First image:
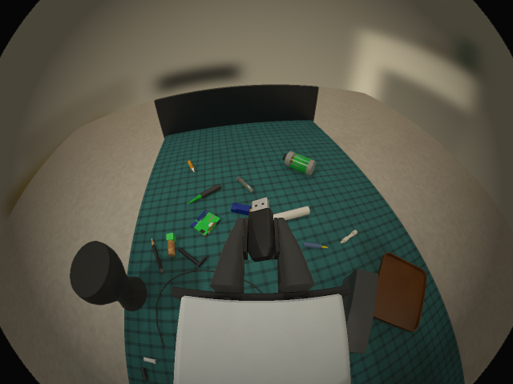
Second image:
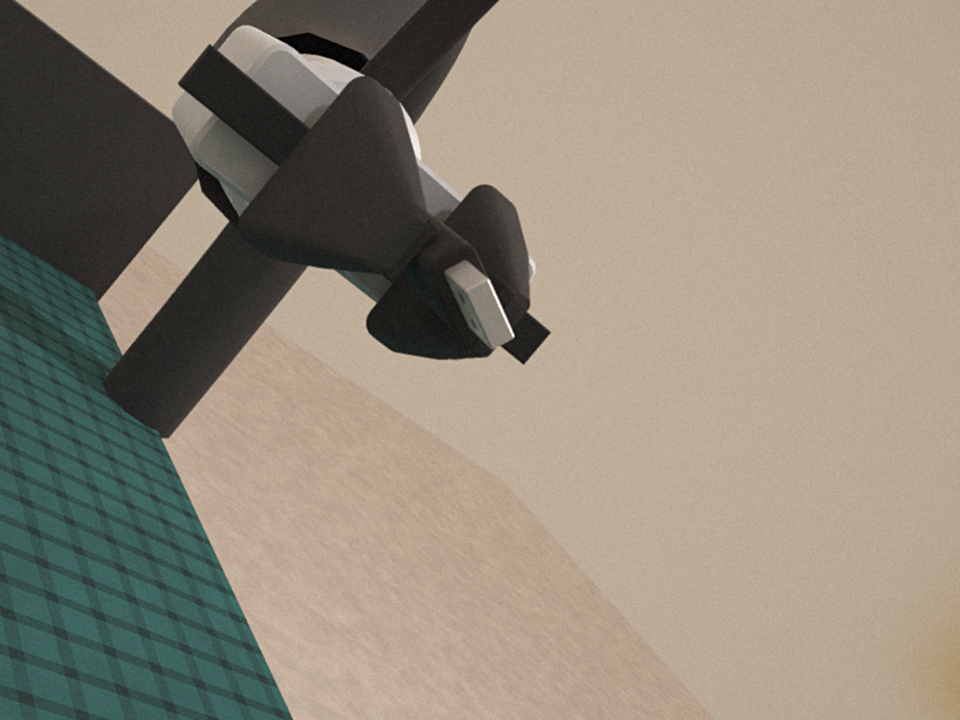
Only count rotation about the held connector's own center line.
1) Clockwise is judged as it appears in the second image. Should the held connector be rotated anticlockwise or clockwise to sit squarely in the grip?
anticlockwise
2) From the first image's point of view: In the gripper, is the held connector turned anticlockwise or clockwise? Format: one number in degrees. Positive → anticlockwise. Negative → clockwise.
23
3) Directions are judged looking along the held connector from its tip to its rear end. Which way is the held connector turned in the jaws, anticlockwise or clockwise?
clockwise
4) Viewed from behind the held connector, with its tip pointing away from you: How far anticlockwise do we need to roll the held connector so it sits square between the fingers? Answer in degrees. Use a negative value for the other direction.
-23
